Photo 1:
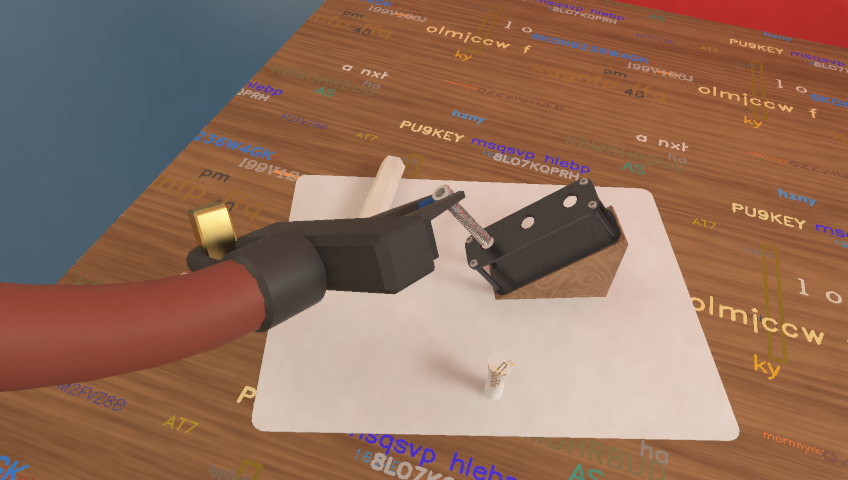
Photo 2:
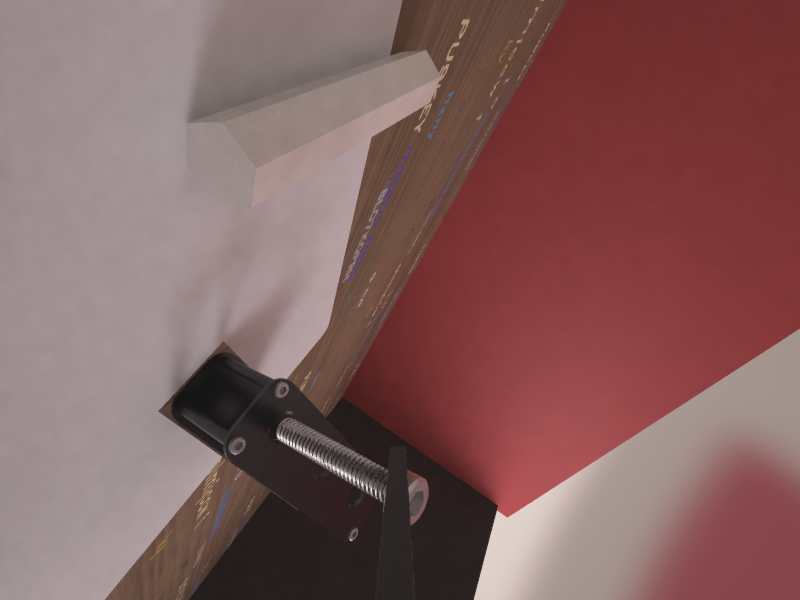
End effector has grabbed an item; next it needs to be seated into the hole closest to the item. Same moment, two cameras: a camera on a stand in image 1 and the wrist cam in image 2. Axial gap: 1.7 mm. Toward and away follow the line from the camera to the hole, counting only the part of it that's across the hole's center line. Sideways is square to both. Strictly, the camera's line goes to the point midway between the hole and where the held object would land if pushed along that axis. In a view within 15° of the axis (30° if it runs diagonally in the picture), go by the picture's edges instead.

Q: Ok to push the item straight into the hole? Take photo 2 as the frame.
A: Yes. It's lined up and straight, so push it straight in.
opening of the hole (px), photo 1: (486, 241)
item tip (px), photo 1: (485, 240)
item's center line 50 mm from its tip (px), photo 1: (452, 205)
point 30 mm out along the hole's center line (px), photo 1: (467, 221)
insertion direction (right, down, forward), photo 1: [0.56, 0.53, 0.64]
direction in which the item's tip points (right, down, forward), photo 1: [0.56, 0.53, 0.64]
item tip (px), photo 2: (285, 428)
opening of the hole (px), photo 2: (282, 427)
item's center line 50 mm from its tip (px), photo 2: (377, 481)
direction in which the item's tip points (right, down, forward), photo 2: [-0.78, -0.17, 0.60]
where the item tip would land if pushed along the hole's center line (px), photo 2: (282, 427)
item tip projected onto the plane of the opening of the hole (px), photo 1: (486, 241)
